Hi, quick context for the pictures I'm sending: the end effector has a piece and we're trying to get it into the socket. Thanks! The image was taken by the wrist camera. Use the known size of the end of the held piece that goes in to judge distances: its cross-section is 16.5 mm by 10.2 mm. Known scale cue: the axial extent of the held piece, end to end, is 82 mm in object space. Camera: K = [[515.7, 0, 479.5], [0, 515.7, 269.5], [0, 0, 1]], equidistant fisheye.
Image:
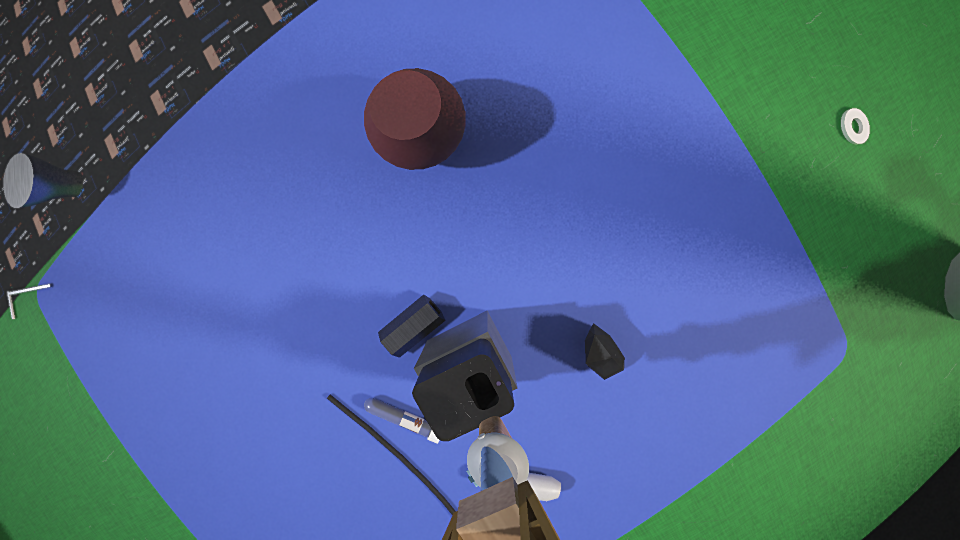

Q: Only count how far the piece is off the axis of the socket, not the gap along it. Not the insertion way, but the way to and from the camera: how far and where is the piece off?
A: 13.0 mm too far from the camera
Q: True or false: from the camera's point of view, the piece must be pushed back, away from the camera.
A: False
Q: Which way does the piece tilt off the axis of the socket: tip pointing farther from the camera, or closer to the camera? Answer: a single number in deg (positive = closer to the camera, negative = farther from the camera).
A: -1
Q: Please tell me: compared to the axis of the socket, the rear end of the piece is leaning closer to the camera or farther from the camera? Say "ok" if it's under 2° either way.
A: ok
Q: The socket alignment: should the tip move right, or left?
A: left
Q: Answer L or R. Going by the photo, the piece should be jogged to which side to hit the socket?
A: L
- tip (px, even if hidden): (496, 434)
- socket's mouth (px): (481, 391)
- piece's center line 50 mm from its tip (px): (499, 489)
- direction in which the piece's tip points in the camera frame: [0.01, -0.07, 1.00]
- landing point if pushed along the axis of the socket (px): (495, 417)
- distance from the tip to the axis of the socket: 14.3 mm
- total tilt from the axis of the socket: 1°
